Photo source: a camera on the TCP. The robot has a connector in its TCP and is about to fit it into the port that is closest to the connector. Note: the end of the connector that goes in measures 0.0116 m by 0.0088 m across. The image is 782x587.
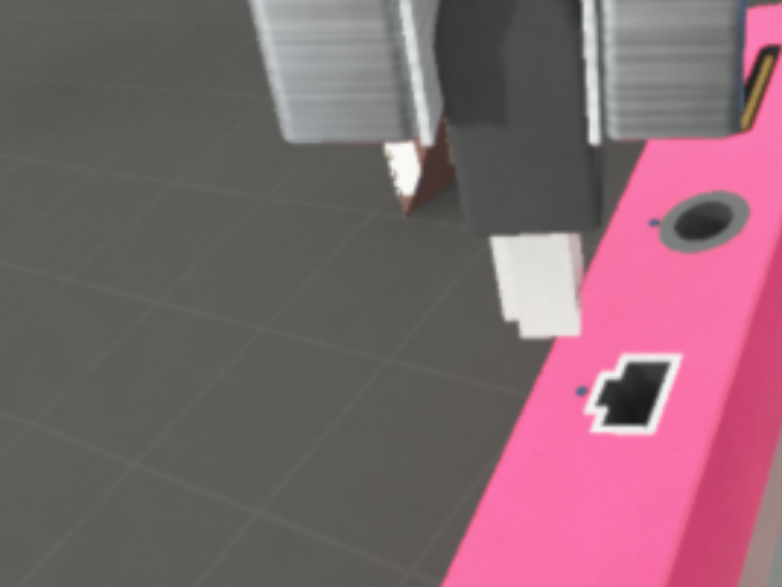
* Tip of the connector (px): (553, 306)
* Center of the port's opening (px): (637, 393)
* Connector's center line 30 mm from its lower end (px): (522, 69)
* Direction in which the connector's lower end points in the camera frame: [0.05, 0.76, 0.65]
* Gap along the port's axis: 26 mm
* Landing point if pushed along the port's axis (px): (622, 445)
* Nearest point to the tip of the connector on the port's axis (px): (573, 253)
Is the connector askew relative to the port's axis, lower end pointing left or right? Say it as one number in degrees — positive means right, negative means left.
-15
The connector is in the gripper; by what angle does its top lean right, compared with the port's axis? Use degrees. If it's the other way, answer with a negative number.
+15
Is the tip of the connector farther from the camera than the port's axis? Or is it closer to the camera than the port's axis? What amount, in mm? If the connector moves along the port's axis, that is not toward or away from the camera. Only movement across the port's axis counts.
Closer, 8 mm
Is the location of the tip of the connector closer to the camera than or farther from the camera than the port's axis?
Closer
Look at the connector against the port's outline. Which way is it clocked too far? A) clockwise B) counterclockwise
B
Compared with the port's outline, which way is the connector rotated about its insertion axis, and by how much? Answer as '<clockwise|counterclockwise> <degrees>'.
counterclockwise 18
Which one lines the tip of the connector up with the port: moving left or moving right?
Right
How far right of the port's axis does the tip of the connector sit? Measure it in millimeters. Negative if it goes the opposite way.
-5
